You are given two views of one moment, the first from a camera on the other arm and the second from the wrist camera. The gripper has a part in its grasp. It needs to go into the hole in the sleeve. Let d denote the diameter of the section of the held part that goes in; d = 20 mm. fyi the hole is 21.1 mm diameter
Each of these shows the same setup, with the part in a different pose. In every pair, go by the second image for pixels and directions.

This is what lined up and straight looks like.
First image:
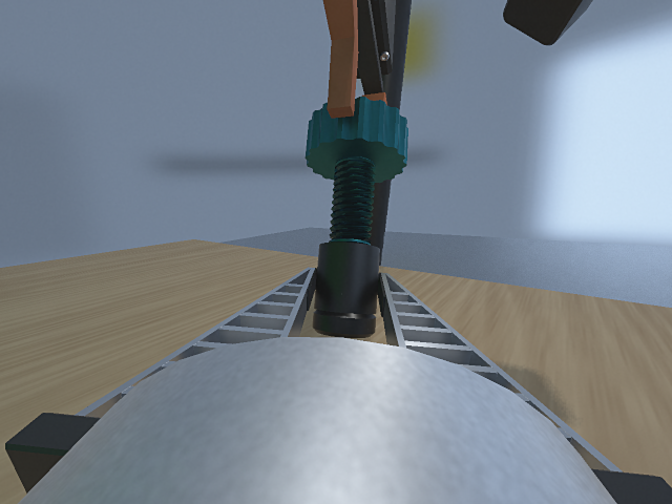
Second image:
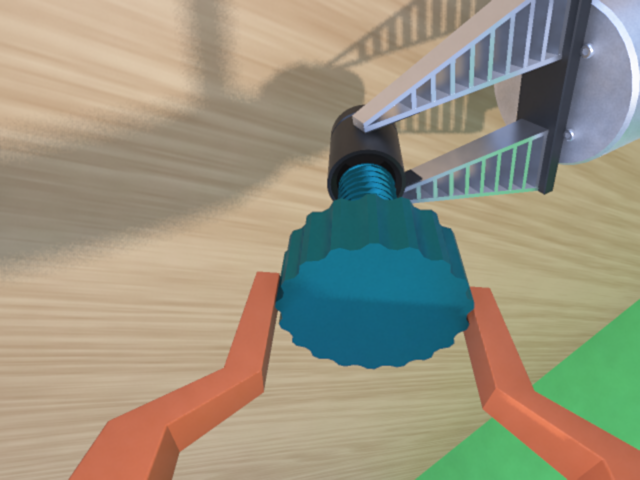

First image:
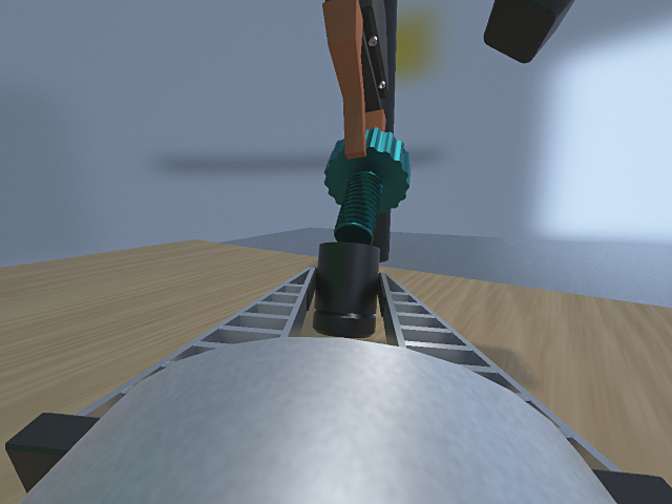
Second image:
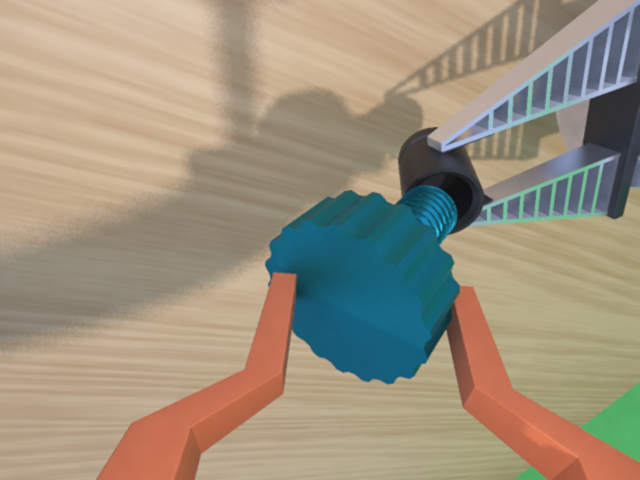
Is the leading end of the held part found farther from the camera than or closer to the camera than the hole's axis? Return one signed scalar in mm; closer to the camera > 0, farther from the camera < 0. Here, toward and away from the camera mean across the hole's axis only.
2.0
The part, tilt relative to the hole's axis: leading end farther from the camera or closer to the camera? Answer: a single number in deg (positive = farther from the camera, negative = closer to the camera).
12.0
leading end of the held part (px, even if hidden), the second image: (429, 210)
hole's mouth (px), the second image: (442, 203)
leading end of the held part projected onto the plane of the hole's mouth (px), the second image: (428, 202)

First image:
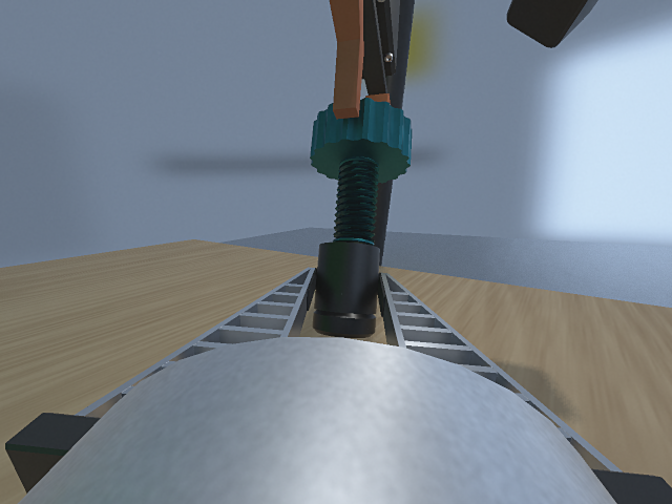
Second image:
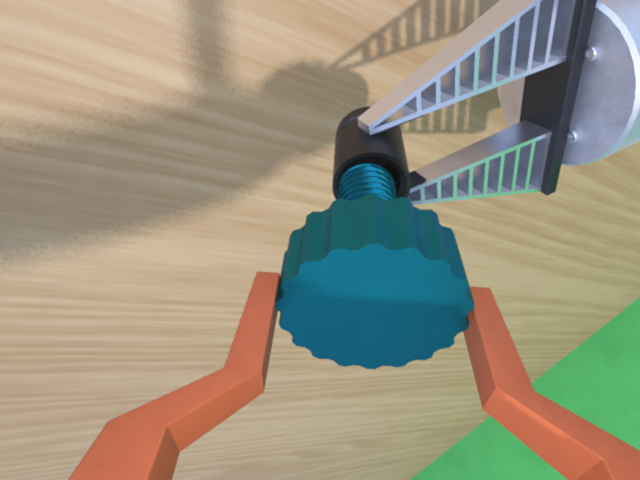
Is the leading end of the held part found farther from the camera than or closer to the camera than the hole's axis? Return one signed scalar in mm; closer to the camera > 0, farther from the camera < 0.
1.5
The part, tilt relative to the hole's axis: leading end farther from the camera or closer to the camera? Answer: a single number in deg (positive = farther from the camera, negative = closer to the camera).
0.4
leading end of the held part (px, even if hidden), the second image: (366, 186)
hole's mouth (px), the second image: (371, 187)
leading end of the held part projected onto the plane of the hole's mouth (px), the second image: (366, 183)

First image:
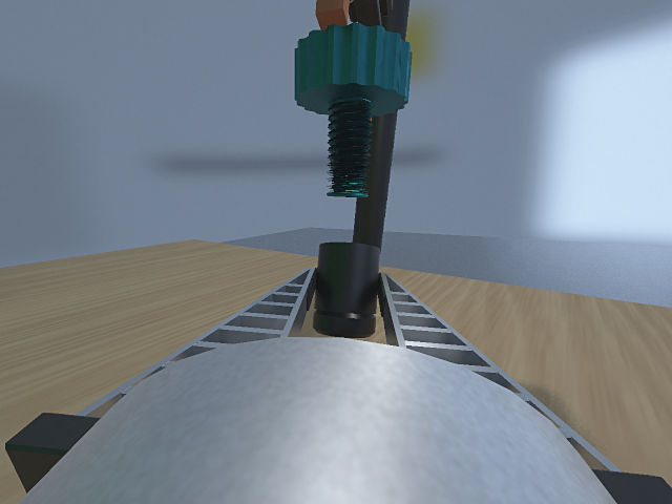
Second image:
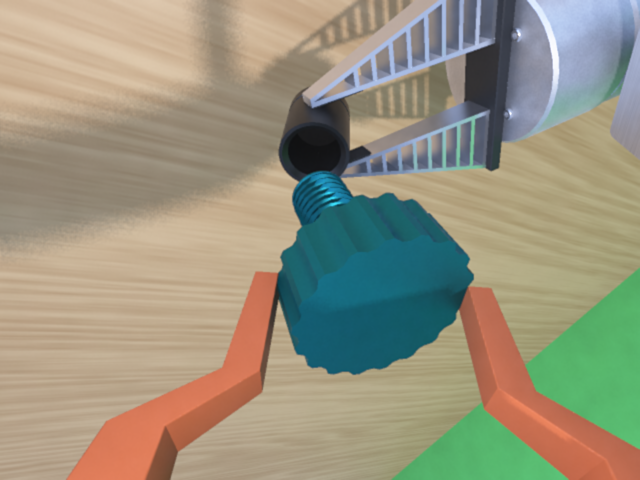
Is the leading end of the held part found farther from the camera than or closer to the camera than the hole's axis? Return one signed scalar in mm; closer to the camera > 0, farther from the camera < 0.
-1.8
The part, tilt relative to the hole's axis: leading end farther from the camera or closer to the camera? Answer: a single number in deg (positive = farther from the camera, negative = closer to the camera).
5.1
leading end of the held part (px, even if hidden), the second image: (318, 194)
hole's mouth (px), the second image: (313, 155)
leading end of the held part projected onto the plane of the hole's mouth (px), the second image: (321, 160)

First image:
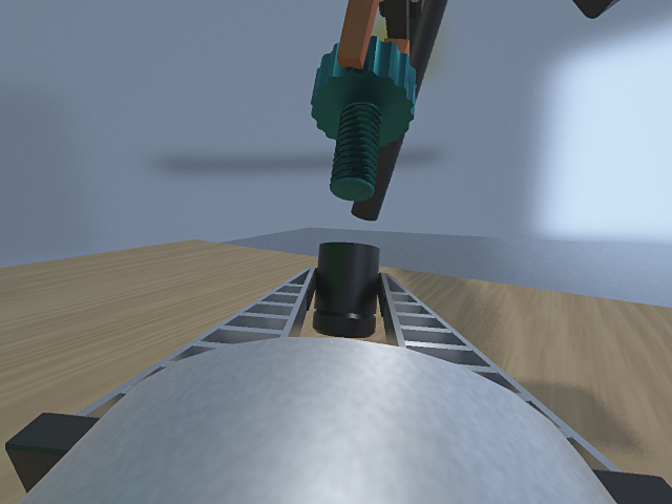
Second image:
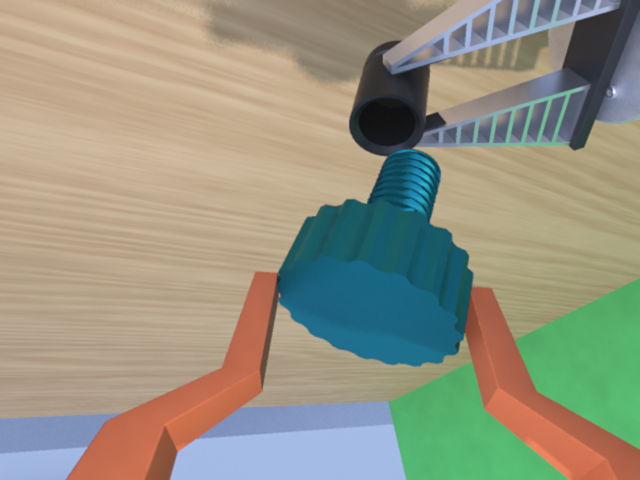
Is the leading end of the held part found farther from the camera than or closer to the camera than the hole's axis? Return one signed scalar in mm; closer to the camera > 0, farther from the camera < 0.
0.9
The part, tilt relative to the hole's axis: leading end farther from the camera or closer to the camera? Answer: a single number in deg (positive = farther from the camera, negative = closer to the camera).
1.7
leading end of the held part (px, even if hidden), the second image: (411, 171)
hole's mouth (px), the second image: (385, 127)
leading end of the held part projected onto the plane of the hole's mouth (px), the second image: (416, 128)
